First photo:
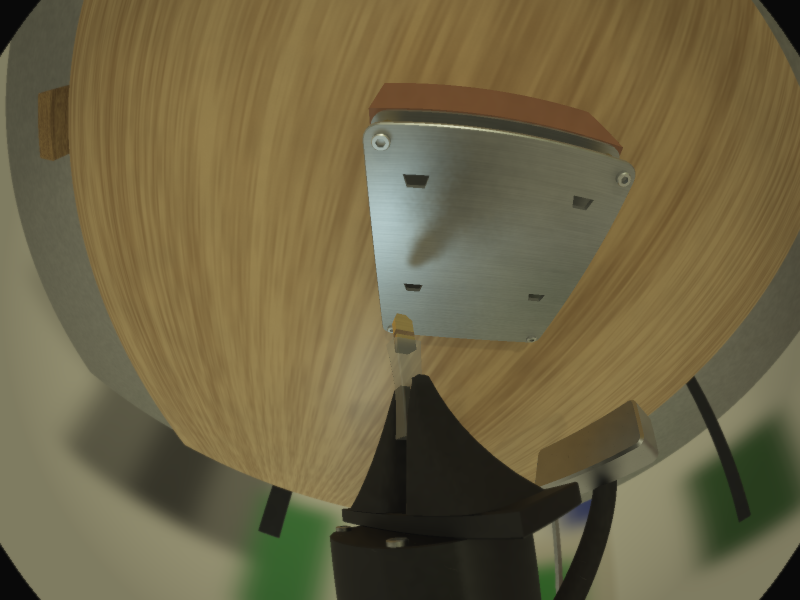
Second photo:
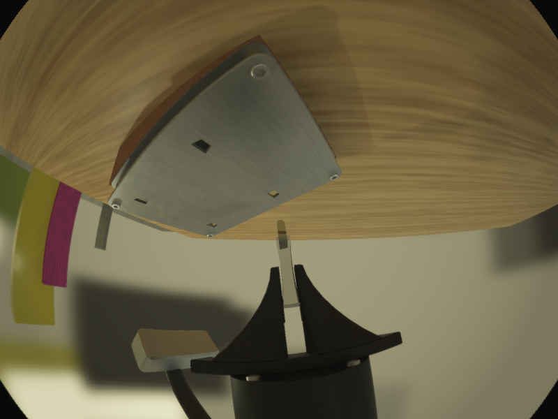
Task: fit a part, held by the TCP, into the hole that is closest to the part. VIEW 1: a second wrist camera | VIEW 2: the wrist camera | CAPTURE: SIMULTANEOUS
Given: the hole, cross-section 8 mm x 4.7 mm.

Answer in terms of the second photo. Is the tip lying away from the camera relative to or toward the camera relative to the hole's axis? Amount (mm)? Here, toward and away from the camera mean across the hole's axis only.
away, 4.2 mm

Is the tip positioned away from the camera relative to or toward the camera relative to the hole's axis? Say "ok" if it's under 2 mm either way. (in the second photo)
away

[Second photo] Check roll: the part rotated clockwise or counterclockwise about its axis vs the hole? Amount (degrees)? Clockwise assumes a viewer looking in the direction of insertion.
clockwise, 29°

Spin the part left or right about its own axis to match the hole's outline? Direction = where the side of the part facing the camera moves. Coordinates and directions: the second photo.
left

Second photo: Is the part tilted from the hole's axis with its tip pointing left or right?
right

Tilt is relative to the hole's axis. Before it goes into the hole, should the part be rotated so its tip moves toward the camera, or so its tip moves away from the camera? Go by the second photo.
It should be rotated so its tip moves toward the camera.

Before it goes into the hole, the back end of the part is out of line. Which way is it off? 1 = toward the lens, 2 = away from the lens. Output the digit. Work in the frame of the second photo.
1
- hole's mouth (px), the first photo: [412, 287]
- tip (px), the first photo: [400, 315]
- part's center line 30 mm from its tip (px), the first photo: [409, 388]
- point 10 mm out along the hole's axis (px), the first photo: [411, 306]
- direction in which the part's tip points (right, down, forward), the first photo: [-0.11, -0.80, 0.60]
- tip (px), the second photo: [280, 221]
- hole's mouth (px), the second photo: [273, 194]
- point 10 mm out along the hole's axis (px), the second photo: [277, 209]
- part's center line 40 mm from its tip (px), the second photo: [289, 291]
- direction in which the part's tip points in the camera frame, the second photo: [-0.11, -0.80, 0.60]
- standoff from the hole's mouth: 15.9 mm
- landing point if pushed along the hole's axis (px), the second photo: [274, 197]
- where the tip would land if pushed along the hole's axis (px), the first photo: [404, 284]
